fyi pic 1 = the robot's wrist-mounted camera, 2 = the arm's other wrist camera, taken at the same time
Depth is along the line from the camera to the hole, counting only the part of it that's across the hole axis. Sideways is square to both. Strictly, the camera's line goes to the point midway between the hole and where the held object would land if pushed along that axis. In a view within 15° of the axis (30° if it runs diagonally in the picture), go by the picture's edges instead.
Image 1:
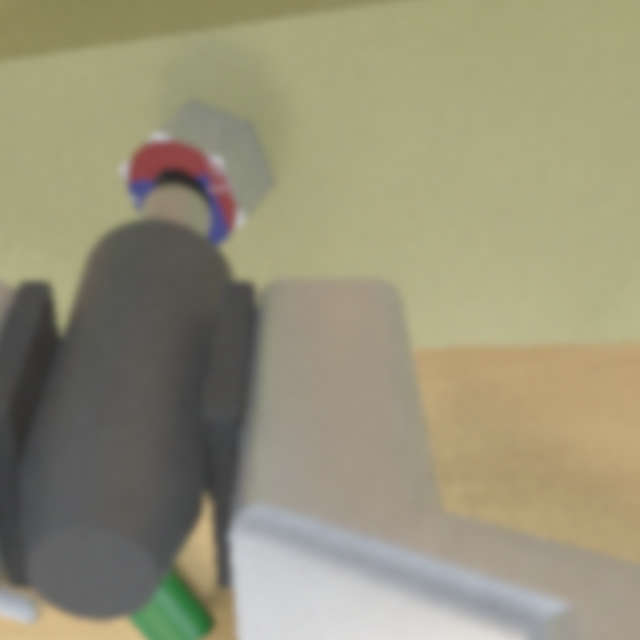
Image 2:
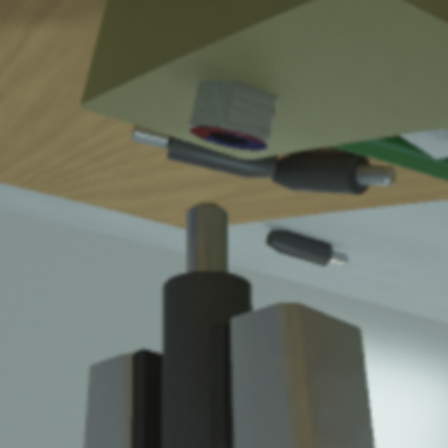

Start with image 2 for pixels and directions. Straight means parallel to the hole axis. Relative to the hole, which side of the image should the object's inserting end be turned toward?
Right
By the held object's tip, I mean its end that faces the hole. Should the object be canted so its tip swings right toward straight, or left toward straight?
Right
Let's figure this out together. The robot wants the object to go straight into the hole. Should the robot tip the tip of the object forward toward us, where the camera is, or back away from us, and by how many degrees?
Forward toward us, 18 degrees.
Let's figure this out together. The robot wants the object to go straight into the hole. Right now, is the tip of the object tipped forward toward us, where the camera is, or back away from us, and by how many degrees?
Back away from us, 18 degrees.
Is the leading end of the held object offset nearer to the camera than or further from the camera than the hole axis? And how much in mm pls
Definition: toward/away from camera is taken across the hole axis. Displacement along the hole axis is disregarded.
9.5 mm nearer
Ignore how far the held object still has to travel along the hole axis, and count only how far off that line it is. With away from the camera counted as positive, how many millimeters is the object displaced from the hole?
-9.5 mm
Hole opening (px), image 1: (181, 195)
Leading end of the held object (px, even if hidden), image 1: (176, 211)
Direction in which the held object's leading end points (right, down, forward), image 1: [0.00, -0.60, 0.80]
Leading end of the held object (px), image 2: (206, 209)
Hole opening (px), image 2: (228, 138)
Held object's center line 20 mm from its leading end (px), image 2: (207, 356)
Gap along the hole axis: 12.1 mm
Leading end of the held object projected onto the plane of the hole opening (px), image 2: (226, 121)
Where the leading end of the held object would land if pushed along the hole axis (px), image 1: (242, 140)
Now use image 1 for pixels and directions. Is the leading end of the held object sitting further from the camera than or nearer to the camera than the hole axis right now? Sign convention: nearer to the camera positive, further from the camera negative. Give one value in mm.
+9.5
